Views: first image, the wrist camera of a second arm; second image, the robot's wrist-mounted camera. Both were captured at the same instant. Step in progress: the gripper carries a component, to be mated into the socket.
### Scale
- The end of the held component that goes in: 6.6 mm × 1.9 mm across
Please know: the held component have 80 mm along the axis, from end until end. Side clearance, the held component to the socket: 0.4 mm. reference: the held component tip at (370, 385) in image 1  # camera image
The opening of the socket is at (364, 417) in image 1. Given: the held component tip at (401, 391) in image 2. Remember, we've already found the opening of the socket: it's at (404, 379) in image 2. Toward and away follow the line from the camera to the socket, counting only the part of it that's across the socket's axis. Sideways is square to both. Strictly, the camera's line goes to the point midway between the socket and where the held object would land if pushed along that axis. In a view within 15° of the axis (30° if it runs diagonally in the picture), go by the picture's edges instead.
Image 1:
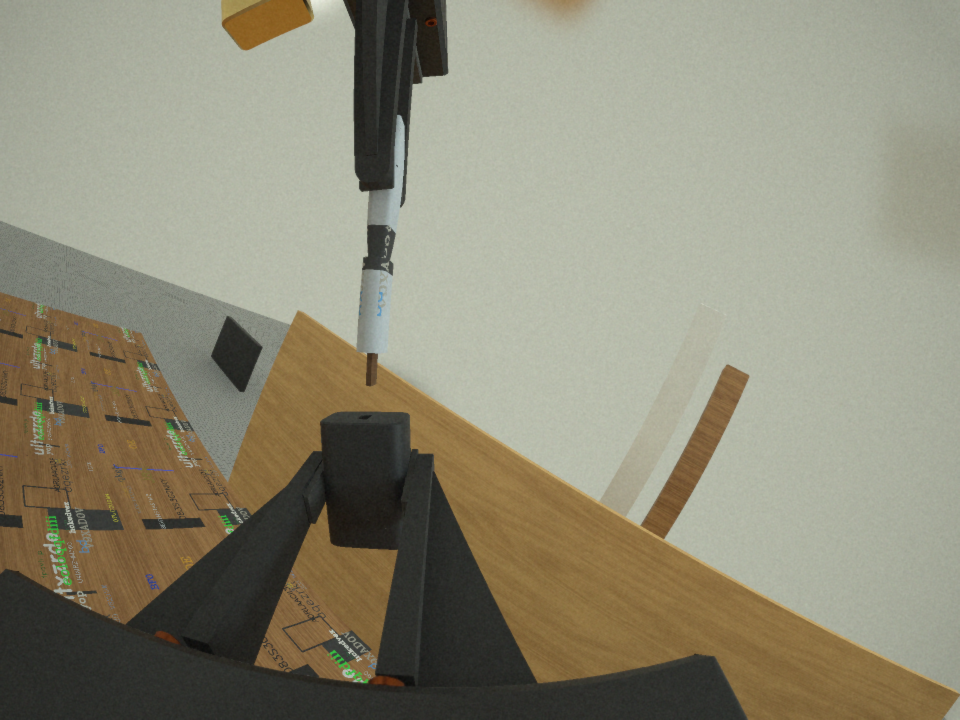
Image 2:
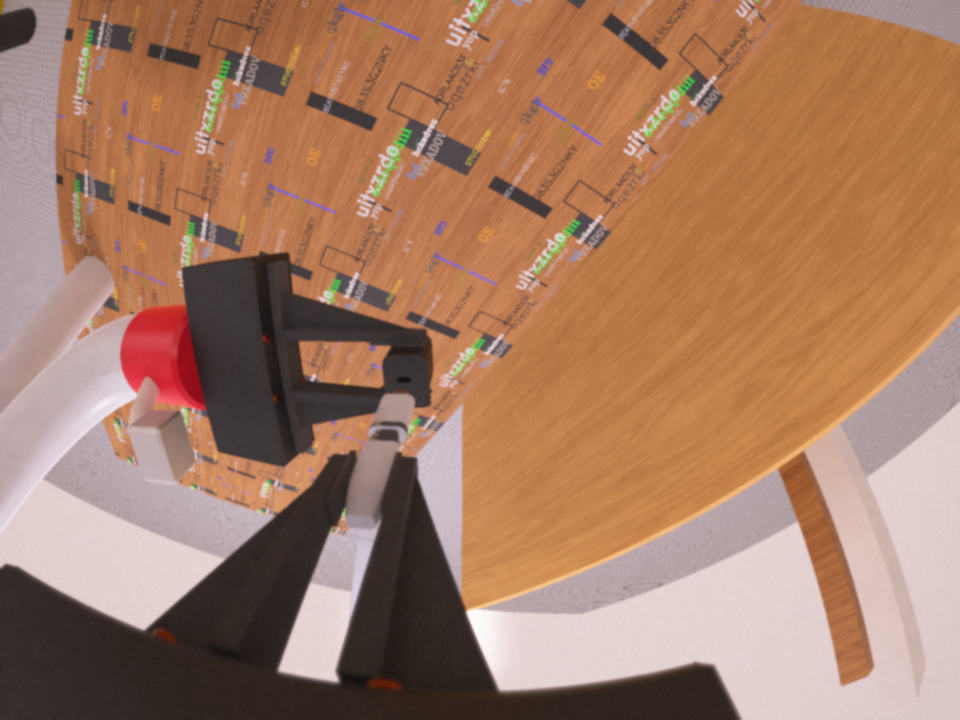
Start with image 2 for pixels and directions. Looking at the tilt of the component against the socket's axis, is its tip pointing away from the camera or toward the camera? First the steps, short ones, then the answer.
If it were straight, the component would be seen about 23° from end-on
It's seen about 27° from end-on
Its tail end leans 27 - 23 = 4° away from the camera, so its tip points toward the camera
Final answer: toward
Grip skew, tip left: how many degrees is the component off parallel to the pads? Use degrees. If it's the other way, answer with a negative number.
0
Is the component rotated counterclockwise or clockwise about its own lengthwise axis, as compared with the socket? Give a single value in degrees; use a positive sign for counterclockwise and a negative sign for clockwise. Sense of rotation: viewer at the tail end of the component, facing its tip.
-2
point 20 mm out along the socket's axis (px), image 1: (363, 347)
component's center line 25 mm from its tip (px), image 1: (375, 296)
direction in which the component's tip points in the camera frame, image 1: [-0.07, 1.00, 0.05]
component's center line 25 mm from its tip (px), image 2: (392, 420)
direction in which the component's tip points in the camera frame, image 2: [0.00, -0.37, 0.93]
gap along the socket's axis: 9.2 mm
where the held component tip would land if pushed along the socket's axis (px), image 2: (404, 384)
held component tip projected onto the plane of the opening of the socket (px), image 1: (371, 417)
